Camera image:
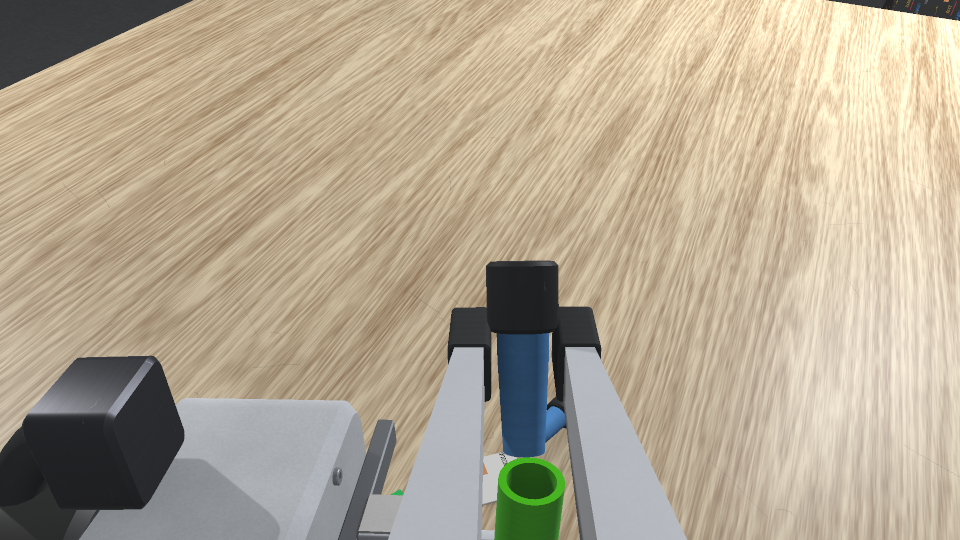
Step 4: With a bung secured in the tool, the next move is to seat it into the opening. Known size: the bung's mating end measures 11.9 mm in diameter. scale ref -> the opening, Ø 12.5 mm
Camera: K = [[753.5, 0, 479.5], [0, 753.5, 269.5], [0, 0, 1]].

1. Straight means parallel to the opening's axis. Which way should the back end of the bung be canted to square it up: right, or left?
It should be canted right.
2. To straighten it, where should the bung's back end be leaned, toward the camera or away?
It should be leaned toward the camera.
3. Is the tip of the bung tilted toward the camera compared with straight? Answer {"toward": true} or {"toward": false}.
{"toward": true}
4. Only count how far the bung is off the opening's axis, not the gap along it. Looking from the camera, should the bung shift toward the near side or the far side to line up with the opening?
Far side
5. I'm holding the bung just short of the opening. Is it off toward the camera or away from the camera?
It's off toward the camera.
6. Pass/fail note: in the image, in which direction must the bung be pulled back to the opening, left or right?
Right
